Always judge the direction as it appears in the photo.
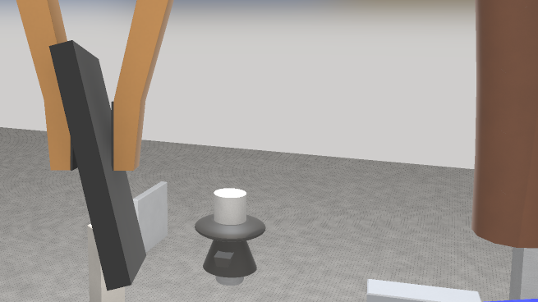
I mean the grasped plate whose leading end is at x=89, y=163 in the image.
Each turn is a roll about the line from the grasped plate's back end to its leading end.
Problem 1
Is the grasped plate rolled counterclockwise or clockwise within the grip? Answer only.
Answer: counterclockwise
